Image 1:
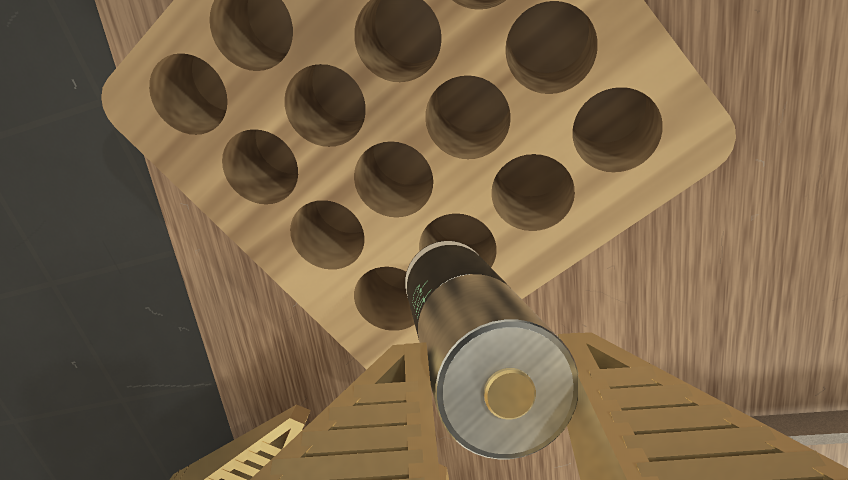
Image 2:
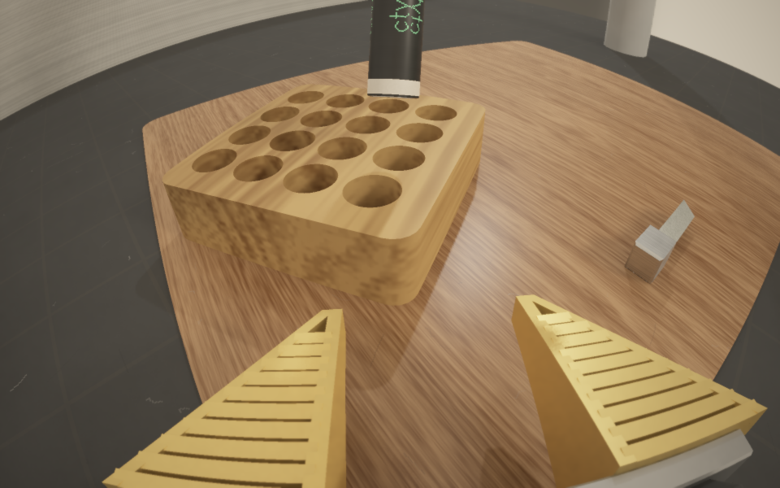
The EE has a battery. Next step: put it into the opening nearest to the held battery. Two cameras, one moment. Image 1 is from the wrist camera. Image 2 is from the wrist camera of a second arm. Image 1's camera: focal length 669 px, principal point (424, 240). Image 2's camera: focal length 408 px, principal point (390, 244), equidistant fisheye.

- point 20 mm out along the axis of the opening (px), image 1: (449, 288)
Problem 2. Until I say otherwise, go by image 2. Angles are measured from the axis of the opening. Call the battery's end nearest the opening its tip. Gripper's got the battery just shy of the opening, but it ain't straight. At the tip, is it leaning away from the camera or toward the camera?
Toward
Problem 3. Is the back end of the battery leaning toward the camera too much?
No
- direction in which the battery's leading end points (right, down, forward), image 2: [-0.05, 0.94, 0.34]
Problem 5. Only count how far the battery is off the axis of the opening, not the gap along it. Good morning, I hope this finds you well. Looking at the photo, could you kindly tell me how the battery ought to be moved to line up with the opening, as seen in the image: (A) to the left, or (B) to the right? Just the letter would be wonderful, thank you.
B
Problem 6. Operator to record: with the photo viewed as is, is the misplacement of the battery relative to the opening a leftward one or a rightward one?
Leftward
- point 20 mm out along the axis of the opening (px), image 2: (398, 107)
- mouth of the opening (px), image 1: (457, 249)
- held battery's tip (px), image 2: (393, 97)
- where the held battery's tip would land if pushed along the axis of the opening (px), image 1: (456, 237)
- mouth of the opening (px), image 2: (398, 157)
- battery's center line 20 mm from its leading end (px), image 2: (396, 41)
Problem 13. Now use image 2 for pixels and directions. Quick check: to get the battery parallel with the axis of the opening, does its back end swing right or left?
left
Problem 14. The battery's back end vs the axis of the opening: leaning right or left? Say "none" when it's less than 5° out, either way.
none
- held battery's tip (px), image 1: (446, 281)
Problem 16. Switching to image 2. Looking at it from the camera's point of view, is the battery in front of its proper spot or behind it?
behind
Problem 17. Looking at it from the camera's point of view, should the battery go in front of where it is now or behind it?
front
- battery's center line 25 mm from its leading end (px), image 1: (462, 310)
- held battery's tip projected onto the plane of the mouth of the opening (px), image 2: (394, 154)
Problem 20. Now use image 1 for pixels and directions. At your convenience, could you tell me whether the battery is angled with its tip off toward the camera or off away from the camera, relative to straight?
Away
